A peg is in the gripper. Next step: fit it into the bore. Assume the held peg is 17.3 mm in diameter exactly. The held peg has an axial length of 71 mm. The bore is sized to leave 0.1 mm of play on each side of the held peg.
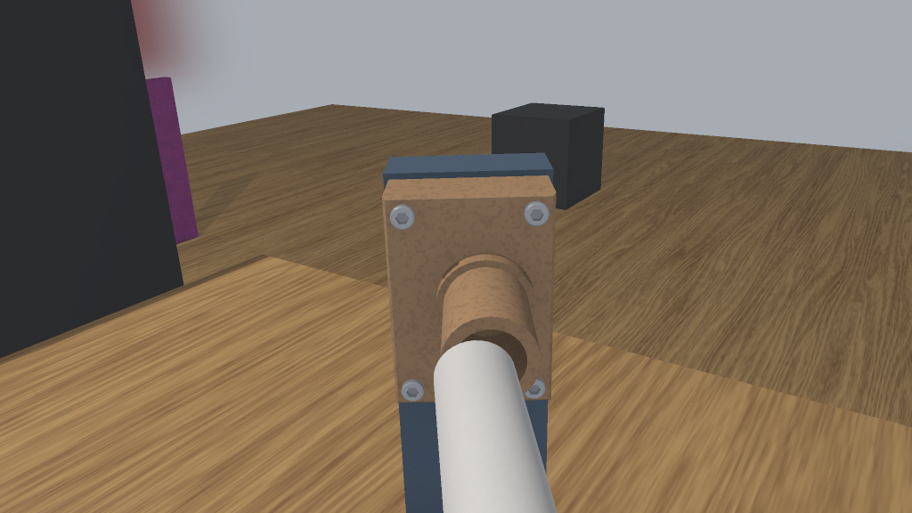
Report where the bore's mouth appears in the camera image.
(490, 362)
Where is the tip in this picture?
(474, 376)
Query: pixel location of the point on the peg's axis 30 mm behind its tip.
(492, 472)
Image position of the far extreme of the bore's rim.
(492, 393)
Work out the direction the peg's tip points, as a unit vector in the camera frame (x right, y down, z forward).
[-0.07, -0.37, 0.93]
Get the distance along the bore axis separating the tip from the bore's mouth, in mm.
19 mm
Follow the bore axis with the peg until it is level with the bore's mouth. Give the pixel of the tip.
(473, 335)
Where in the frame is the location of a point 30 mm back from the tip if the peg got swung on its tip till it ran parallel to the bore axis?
(478, 470)
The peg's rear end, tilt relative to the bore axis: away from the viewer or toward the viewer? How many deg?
Away, 1.0°
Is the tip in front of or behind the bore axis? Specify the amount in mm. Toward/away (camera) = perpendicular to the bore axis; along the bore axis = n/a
In front, 7 mm
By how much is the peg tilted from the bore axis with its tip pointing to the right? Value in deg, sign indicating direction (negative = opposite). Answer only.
-4.3
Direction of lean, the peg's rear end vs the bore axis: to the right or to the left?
Right
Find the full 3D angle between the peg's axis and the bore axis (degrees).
4.4°
